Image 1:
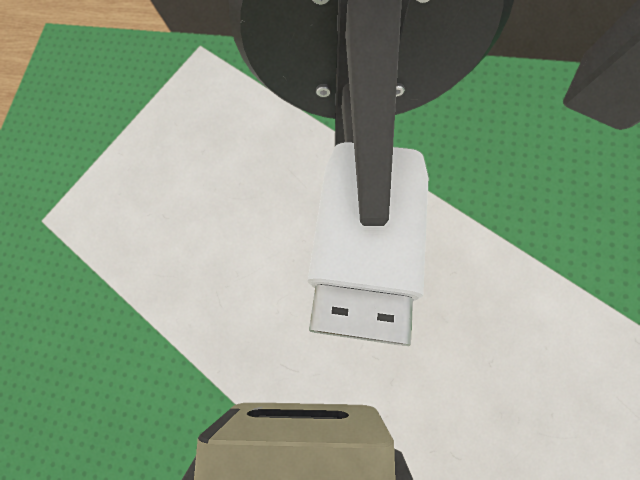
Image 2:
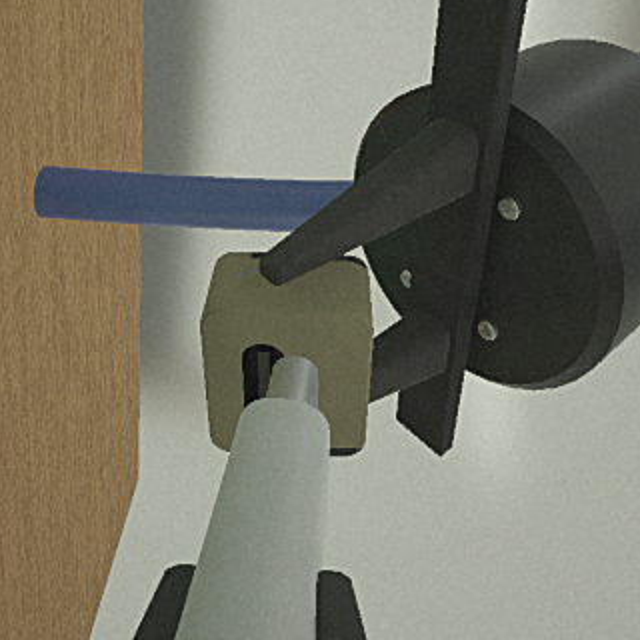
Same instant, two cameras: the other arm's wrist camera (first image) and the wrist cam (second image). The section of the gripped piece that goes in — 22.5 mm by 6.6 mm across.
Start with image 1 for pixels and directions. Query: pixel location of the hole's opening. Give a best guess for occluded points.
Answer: (297, 413)
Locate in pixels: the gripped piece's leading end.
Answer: (358, 338)
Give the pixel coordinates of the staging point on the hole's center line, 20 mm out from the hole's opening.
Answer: (300, 323)
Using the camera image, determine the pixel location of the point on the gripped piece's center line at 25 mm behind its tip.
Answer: (369, 233)
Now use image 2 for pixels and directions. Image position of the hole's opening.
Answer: (264, 392)
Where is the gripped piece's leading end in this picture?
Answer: (295, 418)
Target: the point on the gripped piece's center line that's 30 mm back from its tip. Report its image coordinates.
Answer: (256, 626)
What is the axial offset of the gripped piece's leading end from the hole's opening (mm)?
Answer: 17 mm
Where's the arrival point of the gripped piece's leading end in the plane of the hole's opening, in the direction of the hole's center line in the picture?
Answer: (300, 336)
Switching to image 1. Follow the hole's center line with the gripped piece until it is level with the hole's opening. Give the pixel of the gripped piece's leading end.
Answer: (360, 423)
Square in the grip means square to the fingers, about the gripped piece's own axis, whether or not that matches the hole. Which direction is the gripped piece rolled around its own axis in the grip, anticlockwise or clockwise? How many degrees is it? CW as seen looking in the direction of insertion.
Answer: 0 degrees
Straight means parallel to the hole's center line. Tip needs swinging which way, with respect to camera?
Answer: Away from the camera.
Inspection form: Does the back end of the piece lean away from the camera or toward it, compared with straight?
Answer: The back end leans 5° away from the camera.
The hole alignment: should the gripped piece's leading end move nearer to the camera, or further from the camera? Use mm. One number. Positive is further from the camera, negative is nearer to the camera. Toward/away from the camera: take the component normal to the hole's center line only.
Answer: 7
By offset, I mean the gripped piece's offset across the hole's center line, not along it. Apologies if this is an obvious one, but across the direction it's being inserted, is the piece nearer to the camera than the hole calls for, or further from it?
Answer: nearer
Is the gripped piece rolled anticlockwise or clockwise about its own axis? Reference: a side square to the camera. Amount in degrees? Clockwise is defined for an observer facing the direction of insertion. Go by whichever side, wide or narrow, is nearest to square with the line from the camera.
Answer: Anticlockwise, 5 degrees
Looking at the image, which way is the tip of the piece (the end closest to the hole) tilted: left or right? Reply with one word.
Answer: left
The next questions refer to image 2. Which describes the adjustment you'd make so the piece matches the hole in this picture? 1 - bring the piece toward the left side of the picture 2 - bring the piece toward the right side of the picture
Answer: 1
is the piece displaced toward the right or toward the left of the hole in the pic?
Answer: toward the right
